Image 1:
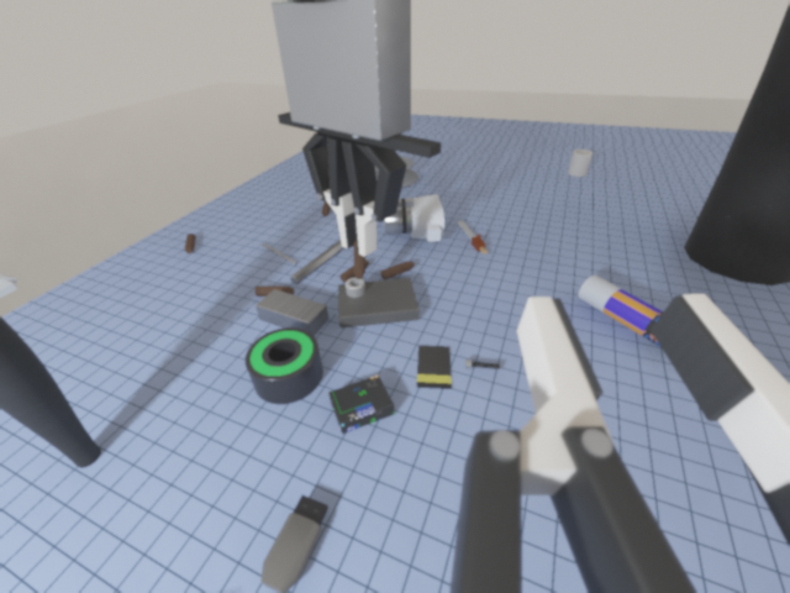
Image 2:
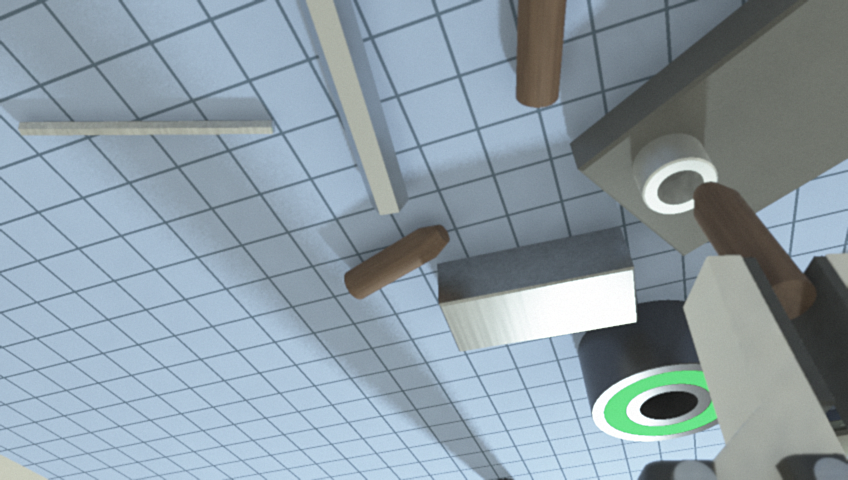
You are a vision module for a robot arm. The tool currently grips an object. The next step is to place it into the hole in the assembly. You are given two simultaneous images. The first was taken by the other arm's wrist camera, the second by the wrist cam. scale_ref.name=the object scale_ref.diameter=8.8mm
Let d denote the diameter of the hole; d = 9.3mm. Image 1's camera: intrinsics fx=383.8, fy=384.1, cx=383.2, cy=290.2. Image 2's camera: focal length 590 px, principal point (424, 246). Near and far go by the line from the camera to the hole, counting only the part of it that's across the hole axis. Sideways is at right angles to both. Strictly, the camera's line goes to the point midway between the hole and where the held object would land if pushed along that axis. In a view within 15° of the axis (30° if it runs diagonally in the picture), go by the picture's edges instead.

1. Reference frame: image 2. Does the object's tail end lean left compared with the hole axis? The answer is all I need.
no

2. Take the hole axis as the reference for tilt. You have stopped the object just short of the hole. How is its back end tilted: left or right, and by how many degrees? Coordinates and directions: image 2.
Right, 4°
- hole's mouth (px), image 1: (354, 282)
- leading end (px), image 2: (706, 192)
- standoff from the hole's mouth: 4.7 mm

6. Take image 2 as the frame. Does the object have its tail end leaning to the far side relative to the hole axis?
no

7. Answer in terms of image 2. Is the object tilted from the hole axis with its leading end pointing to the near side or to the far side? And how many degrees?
6° to the far side

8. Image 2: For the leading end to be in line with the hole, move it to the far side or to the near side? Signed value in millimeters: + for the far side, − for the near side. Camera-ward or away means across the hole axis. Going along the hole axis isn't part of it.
0.5

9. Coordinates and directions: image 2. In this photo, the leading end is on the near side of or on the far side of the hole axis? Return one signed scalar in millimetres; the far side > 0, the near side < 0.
-0.5
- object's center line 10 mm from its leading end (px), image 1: (359, 266)
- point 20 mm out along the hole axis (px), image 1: (352, 261)
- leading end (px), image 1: (359, 277)
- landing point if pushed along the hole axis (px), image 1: (359, 282)
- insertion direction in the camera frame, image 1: [0.04, 0.80, 0.60]
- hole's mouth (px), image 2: (680, 188)
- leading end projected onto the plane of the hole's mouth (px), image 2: (698, 177)

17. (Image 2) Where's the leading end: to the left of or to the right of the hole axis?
right

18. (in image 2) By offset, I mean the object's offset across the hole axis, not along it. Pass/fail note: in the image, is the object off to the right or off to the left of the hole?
Off to the right
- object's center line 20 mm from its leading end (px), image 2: (752, 256)
